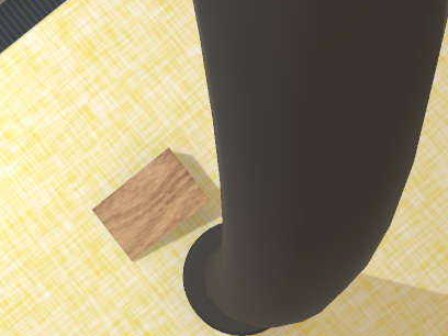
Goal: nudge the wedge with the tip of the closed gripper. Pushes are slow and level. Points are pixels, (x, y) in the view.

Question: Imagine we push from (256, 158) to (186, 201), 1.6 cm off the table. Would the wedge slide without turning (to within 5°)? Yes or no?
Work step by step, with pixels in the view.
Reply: In the view, it goes mostly left.
The center of mass is at (160, 197).
The push's line passes below the center of mass.
Pushing left, below the center of mass, turns it clockwise.
Answer: No
